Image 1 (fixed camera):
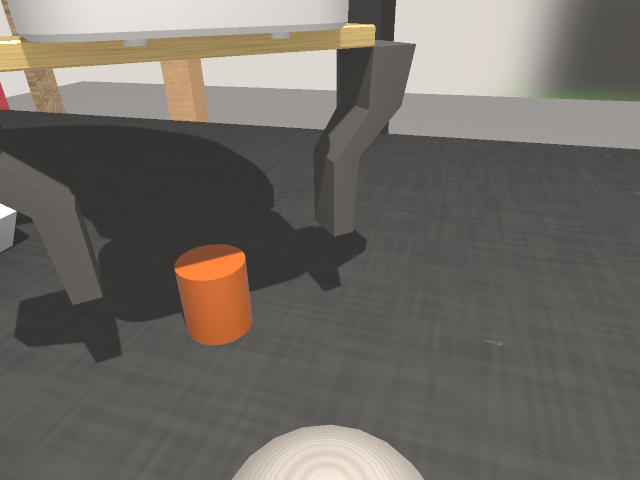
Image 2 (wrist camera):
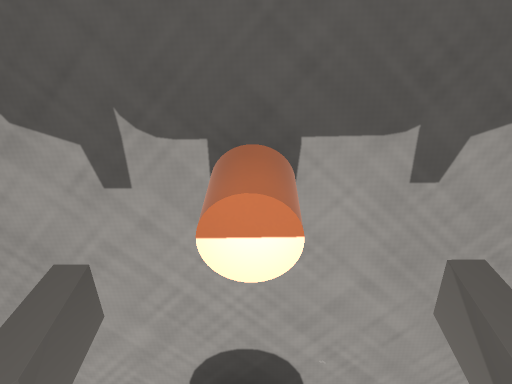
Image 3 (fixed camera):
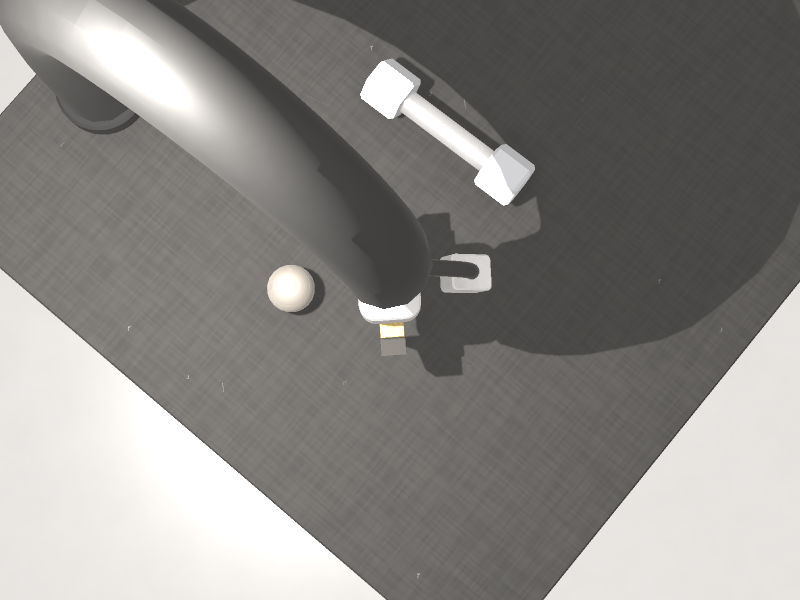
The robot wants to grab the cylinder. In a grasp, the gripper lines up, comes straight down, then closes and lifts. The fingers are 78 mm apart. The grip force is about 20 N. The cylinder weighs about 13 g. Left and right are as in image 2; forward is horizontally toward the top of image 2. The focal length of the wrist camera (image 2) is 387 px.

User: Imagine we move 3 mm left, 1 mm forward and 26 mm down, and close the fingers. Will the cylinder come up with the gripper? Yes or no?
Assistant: Yes

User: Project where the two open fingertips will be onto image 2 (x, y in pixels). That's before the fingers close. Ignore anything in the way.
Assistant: [121, 226] and [393, 222]

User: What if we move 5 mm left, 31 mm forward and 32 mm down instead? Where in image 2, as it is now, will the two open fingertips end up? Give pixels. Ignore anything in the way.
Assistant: [100, 117] and [396, 110]

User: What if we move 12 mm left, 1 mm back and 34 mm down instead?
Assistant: [99, 217] and [353, 213]

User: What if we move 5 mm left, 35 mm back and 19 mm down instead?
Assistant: [126, 332] and [373, 330]

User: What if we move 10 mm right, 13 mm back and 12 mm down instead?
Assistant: [158, 298] and [448, 295]

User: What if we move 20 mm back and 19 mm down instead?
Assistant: [134, 296] and [397, 293]

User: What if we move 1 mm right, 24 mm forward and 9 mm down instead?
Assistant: [96, 181] and [455, 175]
